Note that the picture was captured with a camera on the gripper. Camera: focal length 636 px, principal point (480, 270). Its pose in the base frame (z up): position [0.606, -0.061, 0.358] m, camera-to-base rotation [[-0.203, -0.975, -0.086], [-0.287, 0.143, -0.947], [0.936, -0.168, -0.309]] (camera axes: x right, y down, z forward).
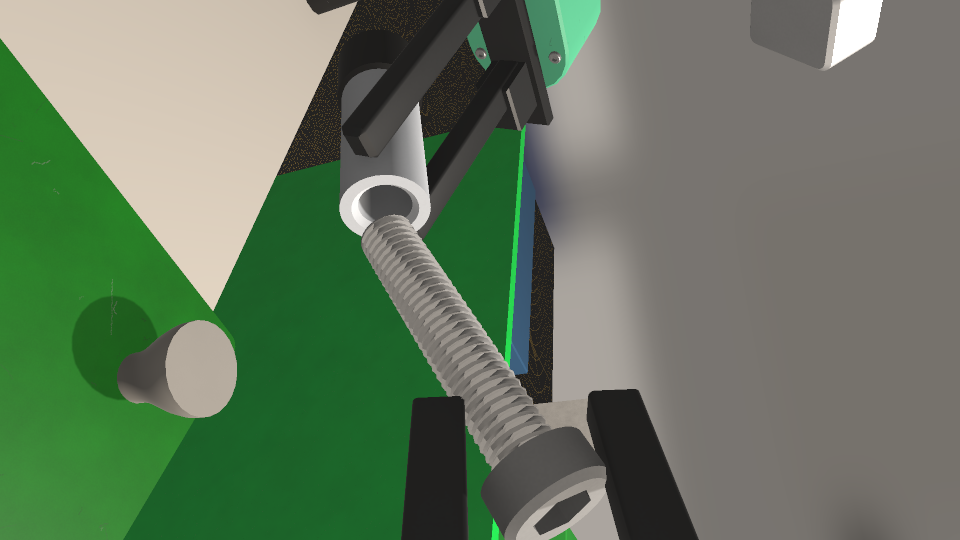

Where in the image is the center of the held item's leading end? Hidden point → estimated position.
(385, 235)

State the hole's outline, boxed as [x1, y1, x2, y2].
[358, 189, 412, 228]

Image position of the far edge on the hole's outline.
(386, 228)

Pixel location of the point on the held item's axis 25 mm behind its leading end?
(422, 292)

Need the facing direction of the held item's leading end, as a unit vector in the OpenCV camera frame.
[-0.47, -0.63, 0.61]

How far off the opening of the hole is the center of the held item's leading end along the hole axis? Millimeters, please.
18.0 mm

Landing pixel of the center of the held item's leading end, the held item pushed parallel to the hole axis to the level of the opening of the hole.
(383, 193)

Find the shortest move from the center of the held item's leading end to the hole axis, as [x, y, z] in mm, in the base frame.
[-4.8, -4.2, -2.6]

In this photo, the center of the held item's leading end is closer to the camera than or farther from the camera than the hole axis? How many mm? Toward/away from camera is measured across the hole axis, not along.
6.9 mm closer

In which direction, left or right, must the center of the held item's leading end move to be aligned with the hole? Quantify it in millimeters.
0.3 mm right

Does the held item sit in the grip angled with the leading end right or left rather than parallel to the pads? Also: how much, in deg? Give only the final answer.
25.8 degrees left

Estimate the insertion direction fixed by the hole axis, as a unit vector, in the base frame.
[0.71, -0.68, -0.19]

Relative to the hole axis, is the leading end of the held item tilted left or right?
left

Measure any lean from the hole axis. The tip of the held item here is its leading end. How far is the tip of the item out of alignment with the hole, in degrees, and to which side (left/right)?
20.5 degrees, left

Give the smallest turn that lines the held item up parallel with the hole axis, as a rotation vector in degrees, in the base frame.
[-15, -14, -4]

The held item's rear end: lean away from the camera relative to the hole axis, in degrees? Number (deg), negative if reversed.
-5.1

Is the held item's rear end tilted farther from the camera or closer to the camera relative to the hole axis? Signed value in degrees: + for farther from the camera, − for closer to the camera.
-5.1

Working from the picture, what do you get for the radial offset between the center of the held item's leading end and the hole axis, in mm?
6.9
